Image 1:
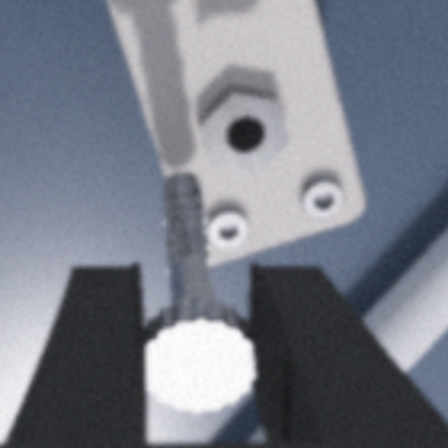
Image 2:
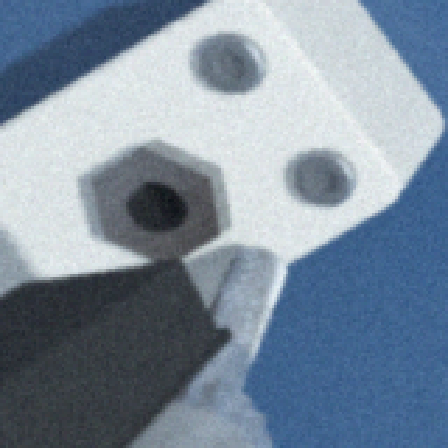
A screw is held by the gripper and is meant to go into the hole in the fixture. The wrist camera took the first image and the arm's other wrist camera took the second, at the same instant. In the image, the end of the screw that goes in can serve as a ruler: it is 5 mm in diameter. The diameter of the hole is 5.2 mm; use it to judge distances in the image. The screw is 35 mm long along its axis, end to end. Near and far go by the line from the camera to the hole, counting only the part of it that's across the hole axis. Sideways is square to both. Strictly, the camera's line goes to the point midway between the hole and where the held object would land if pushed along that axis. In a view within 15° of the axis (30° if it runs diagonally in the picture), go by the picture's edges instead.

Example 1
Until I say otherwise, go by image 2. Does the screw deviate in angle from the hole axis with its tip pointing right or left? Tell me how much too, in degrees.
Left, 6°
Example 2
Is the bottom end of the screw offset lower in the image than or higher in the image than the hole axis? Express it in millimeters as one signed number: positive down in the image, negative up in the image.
6.5
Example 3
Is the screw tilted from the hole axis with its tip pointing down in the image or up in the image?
Up
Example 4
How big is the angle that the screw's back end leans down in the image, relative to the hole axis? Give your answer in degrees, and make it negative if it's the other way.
4
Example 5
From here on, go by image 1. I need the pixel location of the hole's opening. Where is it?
(245, 134)
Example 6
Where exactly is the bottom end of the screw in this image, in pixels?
(182, 186)
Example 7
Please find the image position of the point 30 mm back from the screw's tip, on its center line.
(196, 337)
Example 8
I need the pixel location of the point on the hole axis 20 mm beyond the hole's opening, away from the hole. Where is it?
(279, 211)
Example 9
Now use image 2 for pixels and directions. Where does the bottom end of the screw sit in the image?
(258, 268)
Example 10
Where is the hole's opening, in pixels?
(156, 208)
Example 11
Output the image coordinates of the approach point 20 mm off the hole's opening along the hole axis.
(55, 287)
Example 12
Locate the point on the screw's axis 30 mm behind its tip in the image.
(185, 435)
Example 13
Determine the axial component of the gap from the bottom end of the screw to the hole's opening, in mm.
0.5 mm
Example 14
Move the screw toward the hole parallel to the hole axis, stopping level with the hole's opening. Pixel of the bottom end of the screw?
(260, 267)
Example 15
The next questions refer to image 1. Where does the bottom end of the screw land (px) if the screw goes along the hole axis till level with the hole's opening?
(181, 184)
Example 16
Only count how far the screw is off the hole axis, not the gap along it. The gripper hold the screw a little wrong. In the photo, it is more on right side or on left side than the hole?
Left side
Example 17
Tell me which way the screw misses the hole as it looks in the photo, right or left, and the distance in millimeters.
Left, 9.6 millimeters
